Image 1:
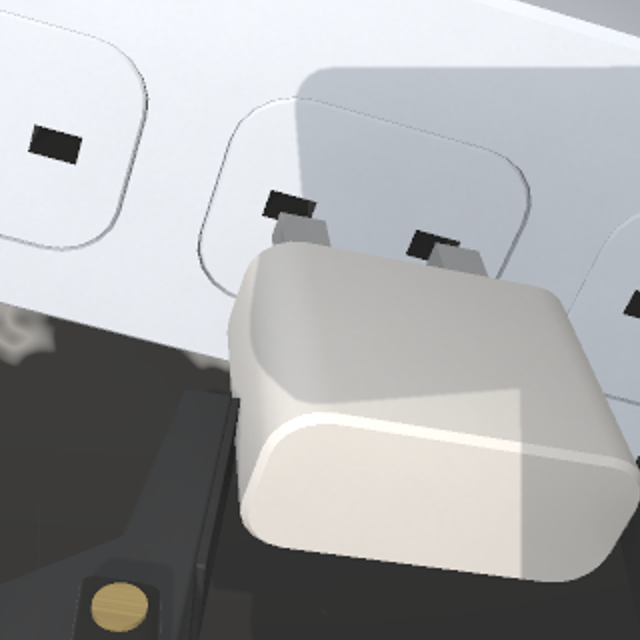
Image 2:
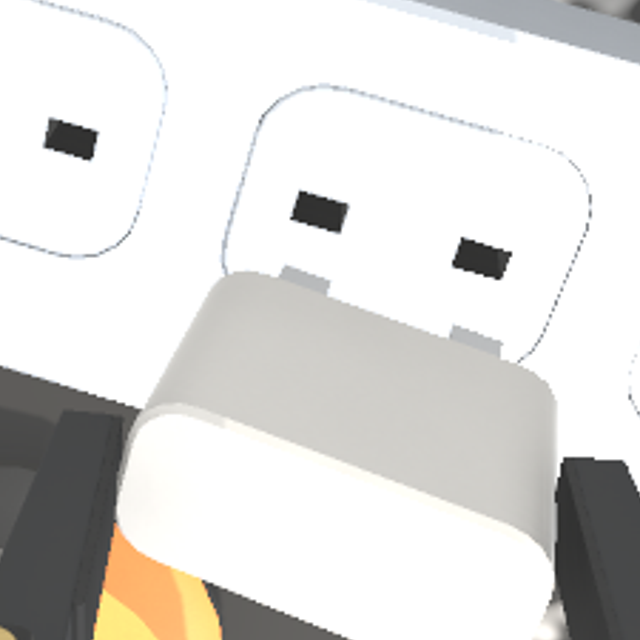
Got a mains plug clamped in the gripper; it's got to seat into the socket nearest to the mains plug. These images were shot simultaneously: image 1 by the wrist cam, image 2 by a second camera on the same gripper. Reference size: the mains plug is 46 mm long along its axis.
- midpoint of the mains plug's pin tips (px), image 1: [375, 241]
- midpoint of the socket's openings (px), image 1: [361, 228]
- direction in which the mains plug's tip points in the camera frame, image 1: [-0.09, -0.50, 0.86]
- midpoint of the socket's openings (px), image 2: [400, 235]
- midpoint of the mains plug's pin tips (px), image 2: [388, 313]
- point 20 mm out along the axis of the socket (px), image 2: [399, 313]
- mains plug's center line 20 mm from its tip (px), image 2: [364, 398]
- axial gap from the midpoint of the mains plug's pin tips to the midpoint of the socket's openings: 11 mm
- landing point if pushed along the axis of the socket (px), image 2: [389, 270]
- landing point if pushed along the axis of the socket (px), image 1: [372, 198]
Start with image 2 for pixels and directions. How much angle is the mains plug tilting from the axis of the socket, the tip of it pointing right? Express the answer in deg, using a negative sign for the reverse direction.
7
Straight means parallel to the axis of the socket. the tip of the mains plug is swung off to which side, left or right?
right
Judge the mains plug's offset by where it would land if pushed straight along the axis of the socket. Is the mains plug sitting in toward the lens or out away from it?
out
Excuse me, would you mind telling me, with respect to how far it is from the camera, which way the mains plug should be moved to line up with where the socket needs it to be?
Nearer the camera
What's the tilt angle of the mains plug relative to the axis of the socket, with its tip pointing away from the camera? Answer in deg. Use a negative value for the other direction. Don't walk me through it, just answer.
2
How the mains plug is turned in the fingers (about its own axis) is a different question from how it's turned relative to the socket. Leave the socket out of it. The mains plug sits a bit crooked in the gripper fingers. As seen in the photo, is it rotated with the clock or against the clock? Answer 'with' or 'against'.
with
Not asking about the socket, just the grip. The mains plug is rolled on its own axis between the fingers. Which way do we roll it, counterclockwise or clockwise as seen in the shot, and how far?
Counterclockwise, 11°
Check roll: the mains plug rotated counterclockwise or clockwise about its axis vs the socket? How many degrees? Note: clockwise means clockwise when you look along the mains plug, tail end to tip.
0 deg
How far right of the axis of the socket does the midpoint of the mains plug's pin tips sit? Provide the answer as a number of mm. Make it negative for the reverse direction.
-1
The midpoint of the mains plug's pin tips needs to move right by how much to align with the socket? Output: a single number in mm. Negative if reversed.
1
